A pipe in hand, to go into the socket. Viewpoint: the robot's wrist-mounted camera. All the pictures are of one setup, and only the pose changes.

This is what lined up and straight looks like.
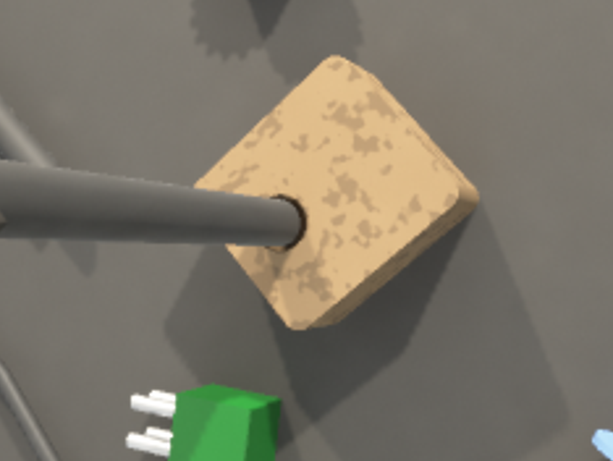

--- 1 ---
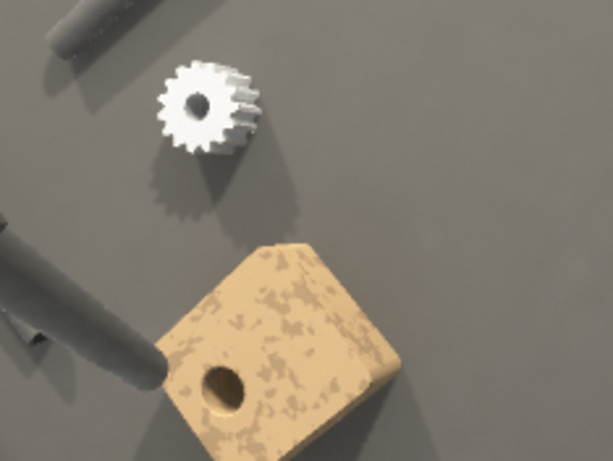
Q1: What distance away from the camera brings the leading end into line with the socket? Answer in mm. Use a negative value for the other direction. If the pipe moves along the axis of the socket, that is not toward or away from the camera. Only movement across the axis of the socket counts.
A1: 0

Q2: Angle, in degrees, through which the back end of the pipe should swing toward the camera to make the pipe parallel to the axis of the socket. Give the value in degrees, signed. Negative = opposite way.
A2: -23
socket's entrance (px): (221, 391)
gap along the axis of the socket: 25 mm

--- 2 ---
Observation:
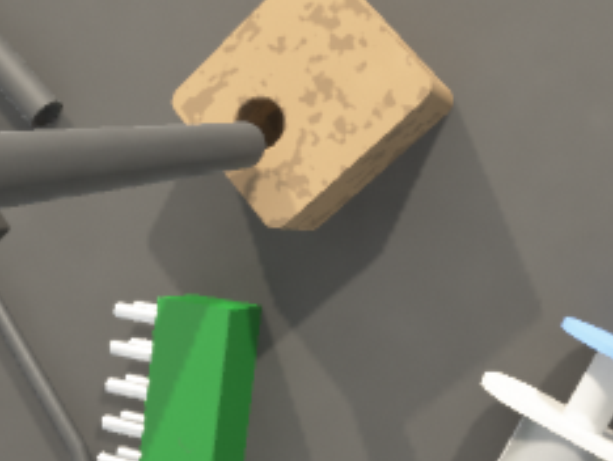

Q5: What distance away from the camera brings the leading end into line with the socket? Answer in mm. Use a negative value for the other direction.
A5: 0

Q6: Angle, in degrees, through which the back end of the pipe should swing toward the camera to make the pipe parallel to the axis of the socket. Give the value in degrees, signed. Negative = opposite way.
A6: -5
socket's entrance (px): (258, 124)
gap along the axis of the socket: 4 mm

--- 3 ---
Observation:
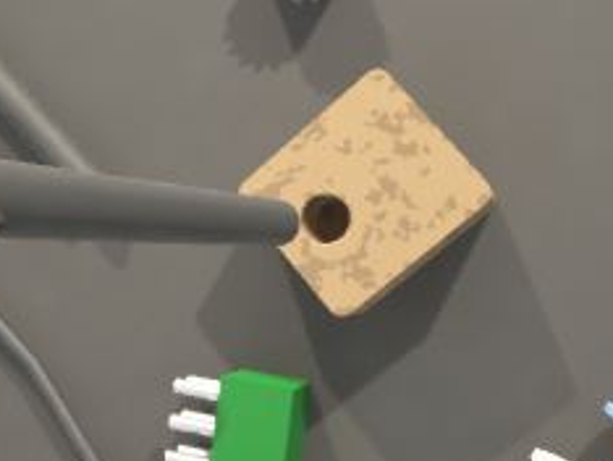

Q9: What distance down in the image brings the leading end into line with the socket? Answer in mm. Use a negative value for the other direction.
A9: -2

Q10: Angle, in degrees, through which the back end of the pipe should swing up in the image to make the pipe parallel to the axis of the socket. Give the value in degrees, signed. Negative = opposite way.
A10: 1
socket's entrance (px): (325, 219)

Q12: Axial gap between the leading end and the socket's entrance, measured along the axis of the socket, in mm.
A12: Hard to tell from nearly end-on: roughly 11 to 33 mm. A side view would settle it.
